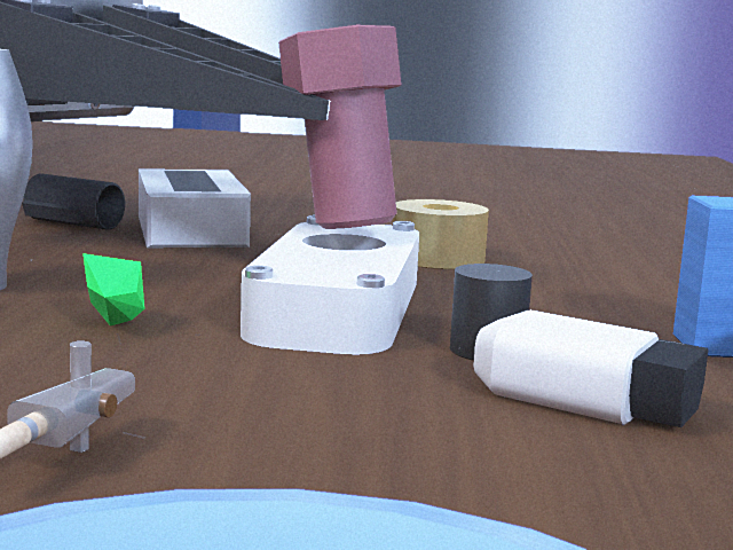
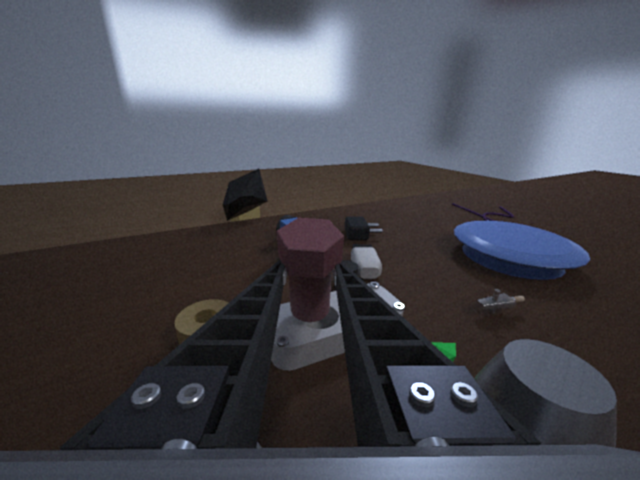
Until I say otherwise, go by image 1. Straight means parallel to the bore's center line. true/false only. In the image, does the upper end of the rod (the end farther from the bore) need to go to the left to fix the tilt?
false
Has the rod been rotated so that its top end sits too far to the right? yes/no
no
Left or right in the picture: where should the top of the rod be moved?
Right
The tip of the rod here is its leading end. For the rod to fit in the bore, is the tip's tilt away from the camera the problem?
No
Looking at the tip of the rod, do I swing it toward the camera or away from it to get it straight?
Away
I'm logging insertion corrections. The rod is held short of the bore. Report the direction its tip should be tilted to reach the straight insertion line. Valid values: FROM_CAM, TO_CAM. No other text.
FROM_CAM
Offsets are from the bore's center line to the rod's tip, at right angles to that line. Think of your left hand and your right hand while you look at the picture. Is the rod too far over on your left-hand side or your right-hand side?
It's too far over on the right-hand side.
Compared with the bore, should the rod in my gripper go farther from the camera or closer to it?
It should go closer to the camera.
